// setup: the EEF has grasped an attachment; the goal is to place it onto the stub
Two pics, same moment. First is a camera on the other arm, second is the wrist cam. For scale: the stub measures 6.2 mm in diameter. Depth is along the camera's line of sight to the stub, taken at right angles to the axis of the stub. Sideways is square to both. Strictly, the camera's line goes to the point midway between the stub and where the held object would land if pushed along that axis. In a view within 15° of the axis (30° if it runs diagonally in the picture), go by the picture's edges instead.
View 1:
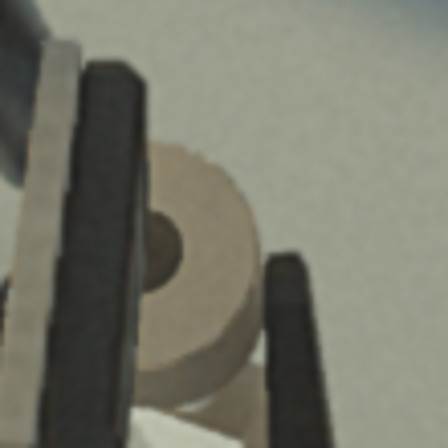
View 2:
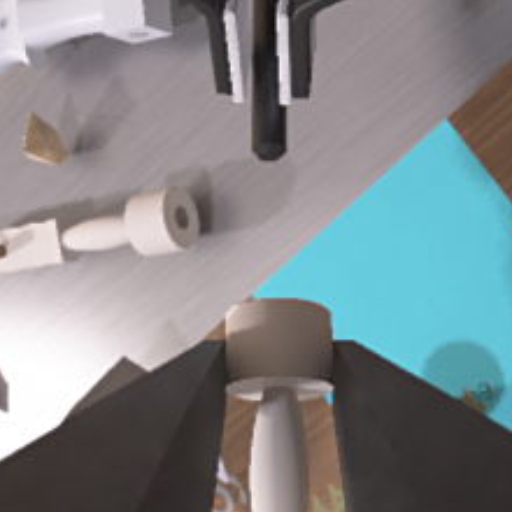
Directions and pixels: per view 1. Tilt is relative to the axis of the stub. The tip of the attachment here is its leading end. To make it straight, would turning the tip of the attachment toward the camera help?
Yes
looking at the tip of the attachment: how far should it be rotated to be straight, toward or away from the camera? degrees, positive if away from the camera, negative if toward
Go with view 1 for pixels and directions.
-5°
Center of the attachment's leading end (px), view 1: (138,250)
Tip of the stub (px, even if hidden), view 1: (49,148)
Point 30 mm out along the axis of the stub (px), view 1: (120,260)
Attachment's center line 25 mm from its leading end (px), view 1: (175,338)
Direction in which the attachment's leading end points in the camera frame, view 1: [-0.10, -0.44, -0.89]
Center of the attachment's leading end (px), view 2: (278,314)
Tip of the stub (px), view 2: (269,157)
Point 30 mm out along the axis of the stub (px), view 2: (268,329)
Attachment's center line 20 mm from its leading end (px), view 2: (279,432)
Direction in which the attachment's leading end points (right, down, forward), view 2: [-0.01, -0.97, 0.25]
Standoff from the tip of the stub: 27 mm
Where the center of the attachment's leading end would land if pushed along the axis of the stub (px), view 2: (278,158)
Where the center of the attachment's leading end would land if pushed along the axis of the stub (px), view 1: (78,145)
